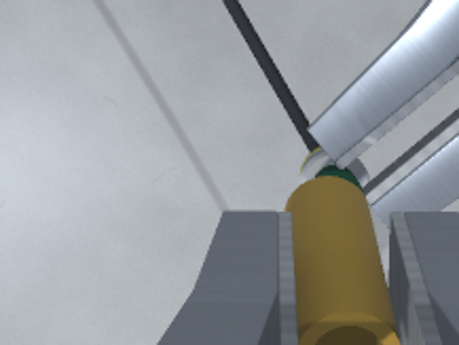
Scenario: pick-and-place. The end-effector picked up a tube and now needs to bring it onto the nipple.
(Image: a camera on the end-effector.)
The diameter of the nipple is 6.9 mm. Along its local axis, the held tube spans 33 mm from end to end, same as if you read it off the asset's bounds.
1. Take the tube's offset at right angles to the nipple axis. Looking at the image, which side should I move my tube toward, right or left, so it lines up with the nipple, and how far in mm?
Right, 1.5 mm

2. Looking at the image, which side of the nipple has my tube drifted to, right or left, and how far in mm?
Left, 1.5 mm

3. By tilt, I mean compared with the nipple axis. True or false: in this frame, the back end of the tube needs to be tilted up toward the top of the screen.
True

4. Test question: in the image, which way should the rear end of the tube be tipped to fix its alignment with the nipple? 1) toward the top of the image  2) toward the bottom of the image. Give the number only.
1

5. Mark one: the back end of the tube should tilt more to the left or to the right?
left

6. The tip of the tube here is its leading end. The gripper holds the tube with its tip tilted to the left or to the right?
The tip is tilted to the left.

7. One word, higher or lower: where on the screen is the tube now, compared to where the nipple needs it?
lower

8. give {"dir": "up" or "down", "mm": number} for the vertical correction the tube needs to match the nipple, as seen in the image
{"dir": "up", "mm": 1.1}
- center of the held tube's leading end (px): (326, 214)
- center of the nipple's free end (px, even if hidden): (337, 199)
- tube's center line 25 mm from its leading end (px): (342, 319)
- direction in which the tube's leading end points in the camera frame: [-0.01, -0.31, 0.95]
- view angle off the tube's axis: 25 degrees

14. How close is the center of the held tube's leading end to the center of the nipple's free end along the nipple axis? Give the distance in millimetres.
Hard to tell from nearly end-on: roughly 0 to 16 mm. A look from the side would settle it.
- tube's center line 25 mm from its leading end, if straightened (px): (328, 233)
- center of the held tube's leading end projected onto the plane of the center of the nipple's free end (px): (326, 207)
